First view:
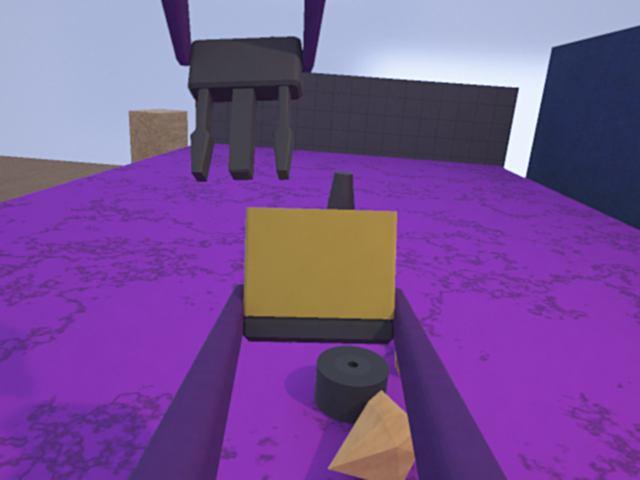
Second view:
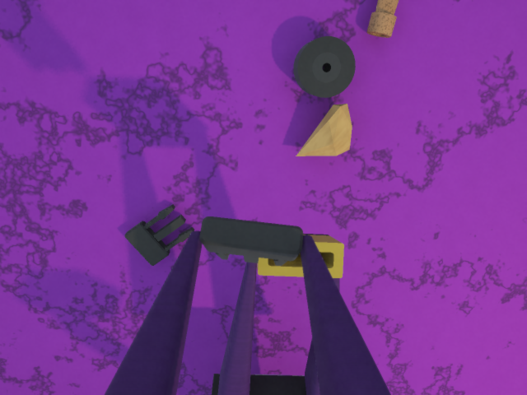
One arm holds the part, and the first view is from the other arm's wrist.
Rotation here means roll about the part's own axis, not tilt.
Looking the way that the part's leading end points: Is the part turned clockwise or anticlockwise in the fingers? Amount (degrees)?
Clockwise, 5 deg
